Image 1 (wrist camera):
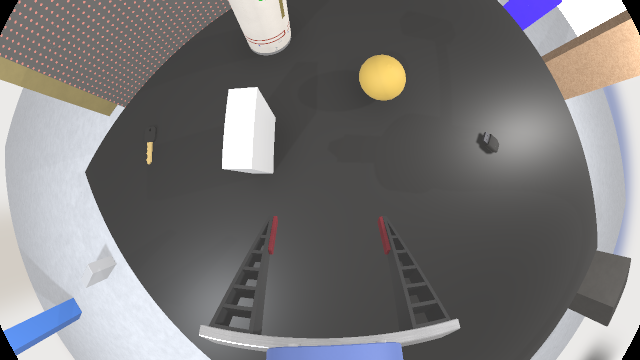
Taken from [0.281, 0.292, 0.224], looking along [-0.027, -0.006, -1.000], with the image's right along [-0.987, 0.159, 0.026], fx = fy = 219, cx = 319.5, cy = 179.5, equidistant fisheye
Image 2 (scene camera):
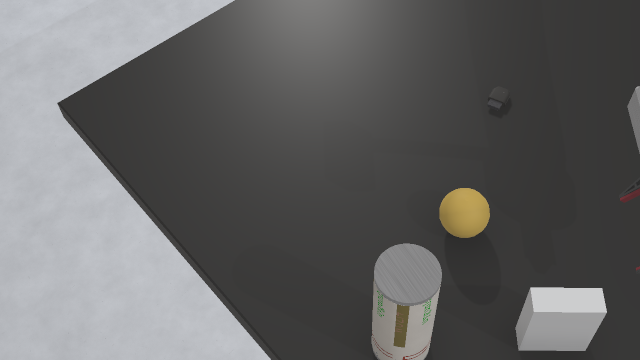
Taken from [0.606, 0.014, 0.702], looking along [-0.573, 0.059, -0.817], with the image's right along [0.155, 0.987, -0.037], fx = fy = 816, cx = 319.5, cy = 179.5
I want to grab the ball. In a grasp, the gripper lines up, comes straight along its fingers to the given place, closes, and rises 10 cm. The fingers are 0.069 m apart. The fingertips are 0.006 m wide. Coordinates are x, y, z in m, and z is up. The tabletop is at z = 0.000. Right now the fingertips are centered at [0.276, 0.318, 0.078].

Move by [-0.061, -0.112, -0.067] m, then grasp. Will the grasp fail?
Yes

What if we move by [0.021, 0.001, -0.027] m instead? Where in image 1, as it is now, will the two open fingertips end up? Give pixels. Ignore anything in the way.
[258, 218] and [343, 220]

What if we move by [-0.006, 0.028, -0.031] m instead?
[297, 243] and [378, 242]
